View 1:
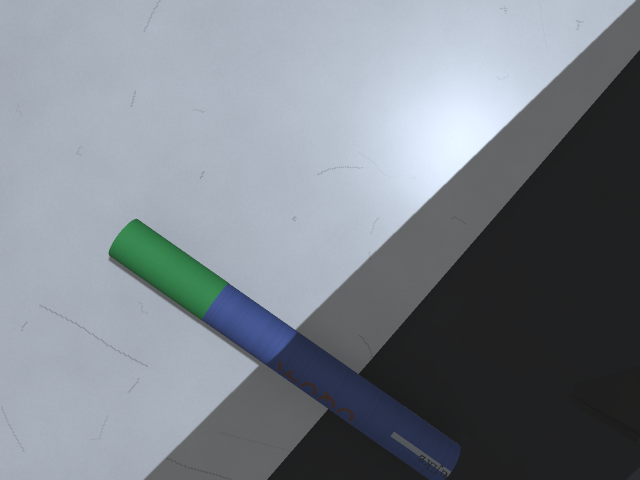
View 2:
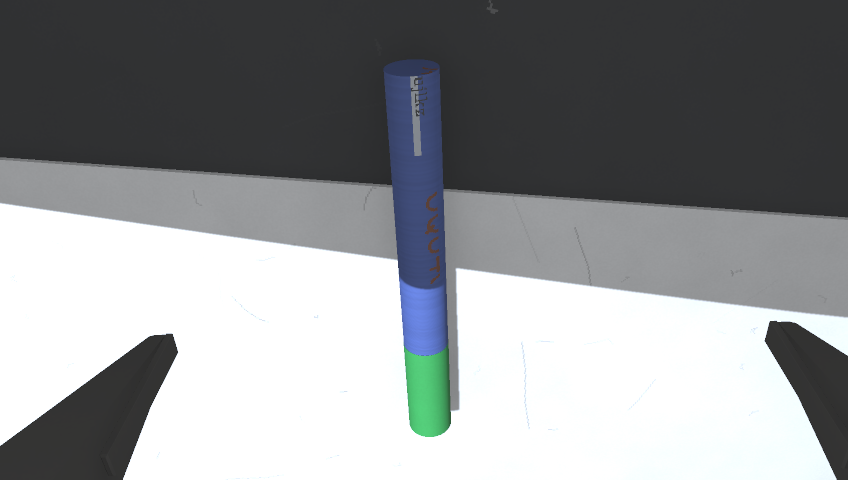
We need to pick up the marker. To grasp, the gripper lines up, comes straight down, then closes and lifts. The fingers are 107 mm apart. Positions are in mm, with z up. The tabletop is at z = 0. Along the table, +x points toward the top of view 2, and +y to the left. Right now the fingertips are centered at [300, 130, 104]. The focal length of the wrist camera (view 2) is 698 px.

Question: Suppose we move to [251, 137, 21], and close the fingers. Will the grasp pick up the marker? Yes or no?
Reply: No

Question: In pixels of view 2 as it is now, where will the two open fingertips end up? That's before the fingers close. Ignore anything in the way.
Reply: [267, 295] and [602, 288]
